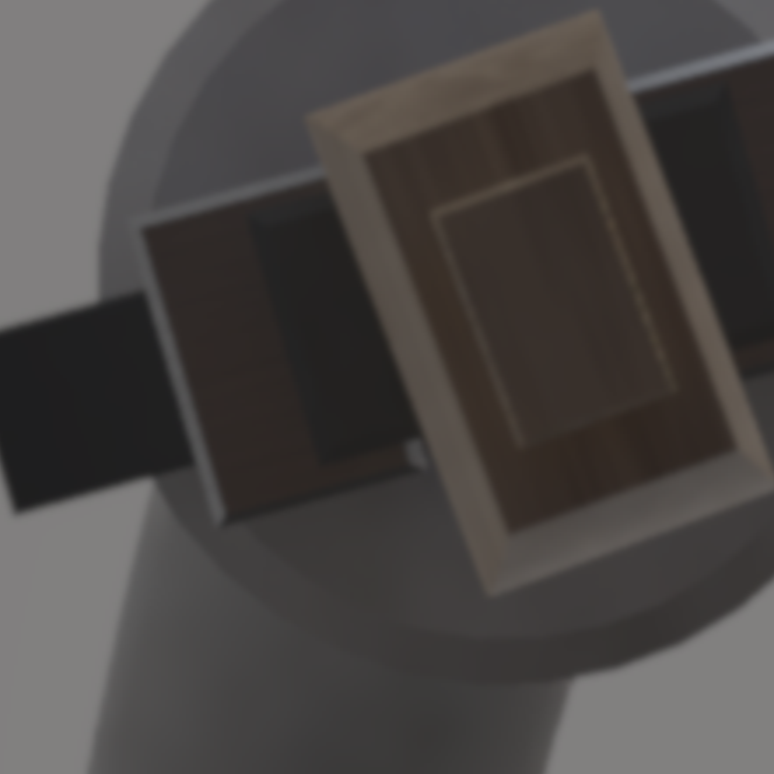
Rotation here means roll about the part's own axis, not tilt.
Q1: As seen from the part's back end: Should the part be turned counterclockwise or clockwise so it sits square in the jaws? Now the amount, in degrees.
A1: 5° counterclockwise
